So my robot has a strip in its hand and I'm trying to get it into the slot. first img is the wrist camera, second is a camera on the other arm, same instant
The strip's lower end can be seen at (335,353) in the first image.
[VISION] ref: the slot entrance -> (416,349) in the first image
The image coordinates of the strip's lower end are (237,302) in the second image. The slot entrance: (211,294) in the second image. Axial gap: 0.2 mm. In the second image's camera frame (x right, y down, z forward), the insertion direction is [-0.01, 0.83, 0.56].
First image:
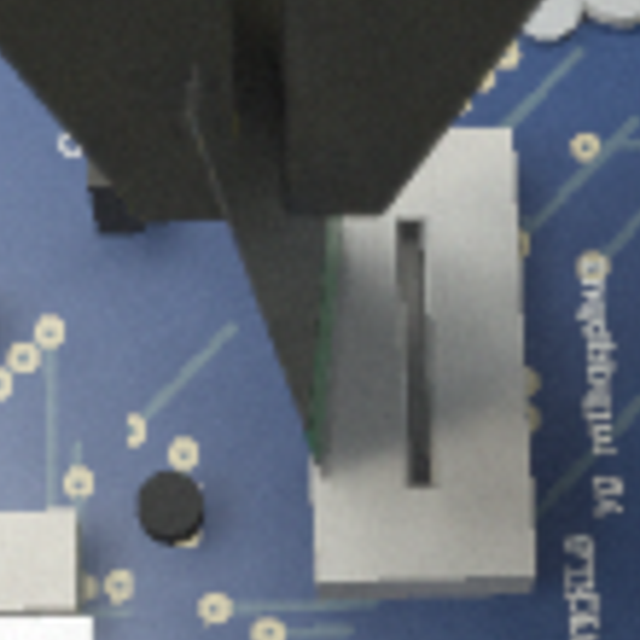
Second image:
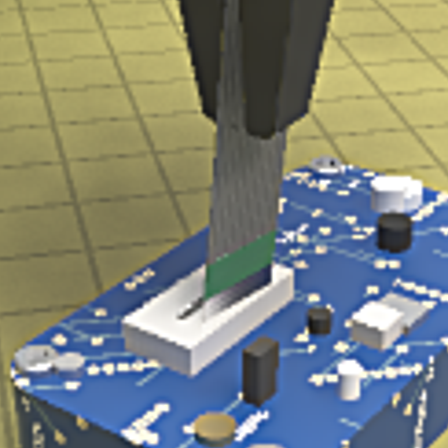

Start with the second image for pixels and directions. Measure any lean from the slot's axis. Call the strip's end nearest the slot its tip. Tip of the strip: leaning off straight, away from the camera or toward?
Away
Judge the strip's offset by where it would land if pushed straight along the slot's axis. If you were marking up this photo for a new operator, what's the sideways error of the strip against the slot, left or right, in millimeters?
Right, 4 mm
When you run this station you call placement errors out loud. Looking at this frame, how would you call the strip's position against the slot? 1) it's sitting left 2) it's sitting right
2
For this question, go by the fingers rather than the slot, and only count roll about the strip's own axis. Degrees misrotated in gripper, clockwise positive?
+7°
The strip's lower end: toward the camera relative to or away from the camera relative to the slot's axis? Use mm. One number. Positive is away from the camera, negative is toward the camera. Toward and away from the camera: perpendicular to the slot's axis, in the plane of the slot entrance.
-3
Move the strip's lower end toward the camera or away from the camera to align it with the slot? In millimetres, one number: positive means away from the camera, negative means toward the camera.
+3
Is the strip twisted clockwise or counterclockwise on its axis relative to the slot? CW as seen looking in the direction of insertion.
clockwise
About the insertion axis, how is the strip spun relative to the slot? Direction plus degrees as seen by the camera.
CW 7°
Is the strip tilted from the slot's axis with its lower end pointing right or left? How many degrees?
left, 4°
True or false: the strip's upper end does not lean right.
false
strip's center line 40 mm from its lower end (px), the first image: (251,78)
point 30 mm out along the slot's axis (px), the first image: (441,167)
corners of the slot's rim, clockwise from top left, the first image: (399,219), (422,218), (434,483), (410,483)
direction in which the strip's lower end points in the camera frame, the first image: [0.05, 0.27, 0.96]
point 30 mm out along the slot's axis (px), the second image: (209,107)
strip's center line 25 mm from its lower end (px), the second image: (250,154)
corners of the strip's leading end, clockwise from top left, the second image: (202,321), (267,283), (269,284), (204,322)
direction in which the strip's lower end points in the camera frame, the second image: [-0.08, 0.78, 0.62]
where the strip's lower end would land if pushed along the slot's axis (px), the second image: (237,303)
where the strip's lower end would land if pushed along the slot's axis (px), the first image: (335,354)
